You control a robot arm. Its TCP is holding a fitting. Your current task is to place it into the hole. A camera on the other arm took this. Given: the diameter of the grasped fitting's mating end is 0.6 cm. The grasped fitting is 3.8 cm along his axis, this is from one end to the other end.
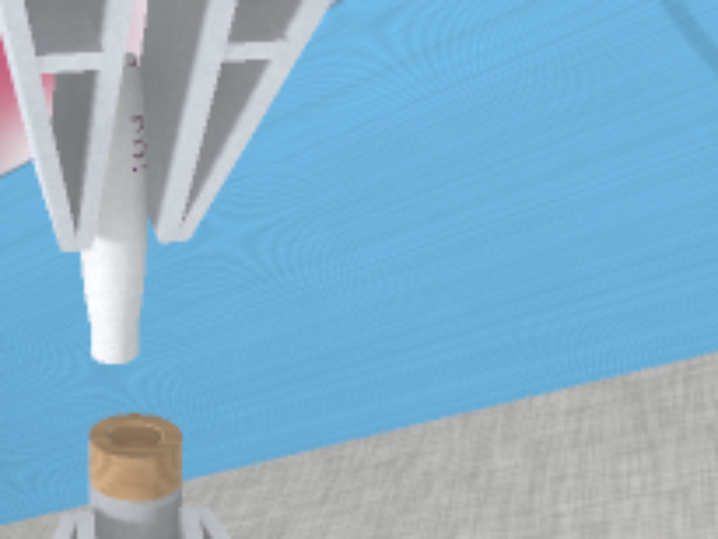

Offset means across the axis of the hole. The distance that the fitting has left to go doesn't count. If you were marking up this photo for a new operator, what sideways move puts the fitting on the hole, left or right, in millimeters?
Right, 3 mm

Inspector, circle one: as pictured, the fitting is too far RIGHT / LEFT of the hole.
Left

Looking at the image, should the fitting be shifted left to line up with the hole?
No

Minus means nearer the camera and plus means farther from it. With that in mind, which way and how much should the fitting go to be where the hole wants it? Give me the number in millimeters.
-9 mm

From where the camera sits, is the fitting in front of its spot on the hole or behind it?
behind
